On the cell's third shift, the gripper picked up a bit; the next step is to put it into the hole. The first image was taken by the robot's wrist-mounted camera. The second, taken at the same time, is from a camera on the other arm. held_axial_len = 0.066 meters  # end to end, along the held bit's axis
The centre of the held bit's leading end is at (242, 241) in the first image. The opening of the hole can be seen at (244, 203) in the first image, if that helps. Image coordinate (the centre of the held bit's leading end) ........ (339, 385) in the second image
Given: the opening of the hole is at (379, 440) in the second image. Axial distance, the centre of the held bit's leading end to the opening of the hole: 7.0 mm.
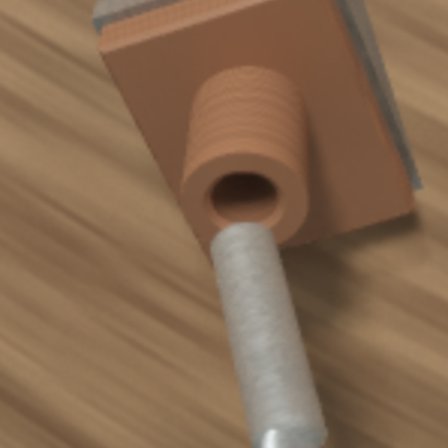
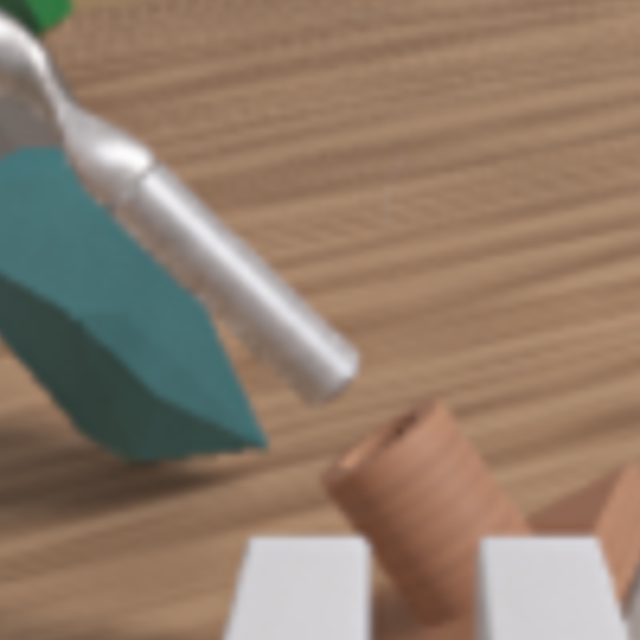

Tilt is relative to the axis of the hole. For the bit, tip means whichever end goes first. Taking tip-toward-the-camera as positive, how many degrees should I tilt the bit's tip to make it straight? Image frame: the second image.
4 degrees
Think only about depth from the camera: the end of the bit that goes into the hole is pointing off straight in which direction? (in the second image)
Away from the camera
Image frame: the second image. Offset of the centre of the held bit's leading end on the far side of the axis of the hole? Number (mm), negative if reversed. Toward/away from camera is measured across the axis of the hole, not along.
0
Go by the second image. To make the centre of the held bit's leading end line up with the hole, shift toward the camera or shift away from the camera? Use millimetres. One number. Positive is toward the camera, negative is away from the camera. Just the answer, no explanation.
0
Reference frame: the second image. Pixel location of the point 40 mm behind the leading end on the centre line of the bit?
(53, 109)
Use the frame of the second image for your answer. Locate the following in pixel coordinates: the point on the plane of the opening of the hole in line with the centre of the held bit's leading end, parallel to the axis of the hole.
(378, 441)
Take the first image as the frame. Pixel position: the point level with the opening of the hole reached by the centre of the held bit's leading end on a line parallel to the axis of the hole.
(244, 203)
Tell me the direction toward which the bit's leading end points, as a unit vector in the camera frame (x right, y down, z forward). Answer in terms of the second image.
[0.70, 0.69, 0.17]
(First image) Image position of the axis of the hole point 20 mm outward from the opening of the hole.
(237, 320)
